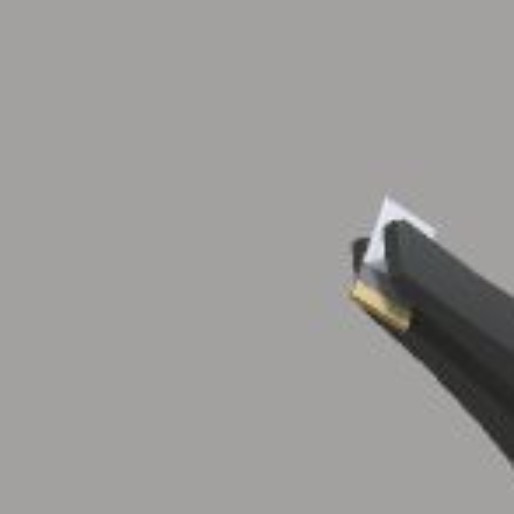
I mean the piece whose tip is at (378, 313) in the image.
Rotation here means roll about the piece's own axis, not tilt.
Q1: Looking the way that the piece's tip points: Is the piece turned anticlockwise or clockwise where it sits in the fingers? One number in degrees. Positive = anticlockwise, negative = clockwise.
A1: -22

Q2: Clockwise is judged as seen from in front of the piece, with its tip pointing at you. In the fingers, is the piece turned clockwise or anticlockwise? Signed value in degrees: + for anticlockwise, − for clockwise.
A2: 22
